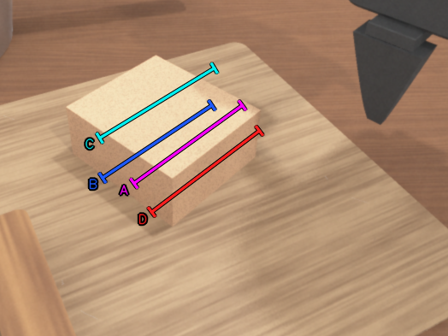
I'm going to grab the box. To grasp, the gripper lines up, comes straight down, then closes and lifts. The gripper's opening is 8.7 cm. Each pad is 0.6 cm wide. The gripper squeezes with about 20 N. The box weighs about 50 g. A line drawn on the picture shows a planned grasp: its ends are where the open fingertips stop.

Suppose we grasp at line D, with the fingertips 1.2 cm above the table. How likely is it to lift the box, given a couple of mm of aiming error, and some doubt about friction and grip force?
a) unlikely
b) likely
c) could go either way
b
